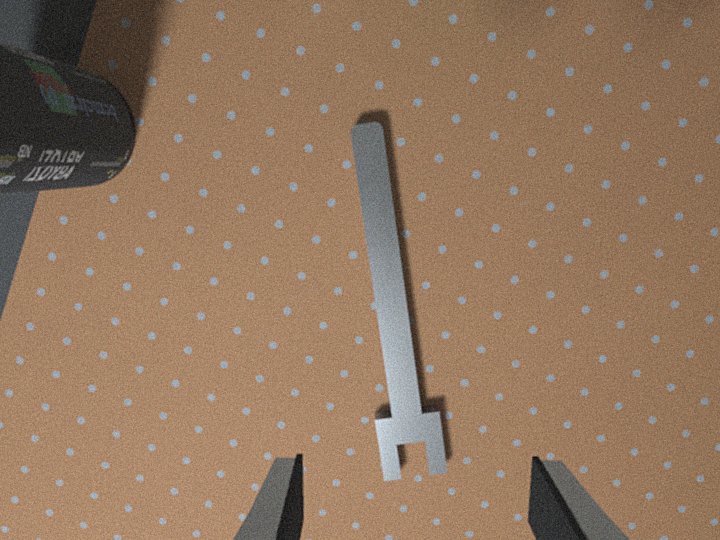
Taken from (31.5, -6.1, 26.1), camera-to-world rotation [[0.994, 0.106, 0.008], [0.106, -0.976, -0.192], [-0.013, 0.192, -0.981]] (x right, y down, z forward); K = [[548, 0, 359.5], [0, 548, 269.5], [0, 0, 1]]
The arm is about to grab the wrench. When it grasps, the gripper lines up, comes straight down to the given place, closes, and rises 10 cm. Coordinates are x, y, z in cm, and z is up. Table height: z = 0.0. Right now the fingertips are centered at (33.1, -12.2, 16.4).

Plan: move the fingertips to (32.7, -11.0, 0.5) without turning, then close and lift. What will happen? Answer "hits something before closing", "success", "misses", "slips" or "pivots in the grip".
success

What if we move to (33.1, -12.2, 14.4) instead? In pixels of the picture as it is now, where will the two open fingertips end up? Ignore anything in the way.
(313, 434) and (503, 436)

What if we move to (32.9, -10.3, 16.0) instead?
(303, 384) and (529, 386)
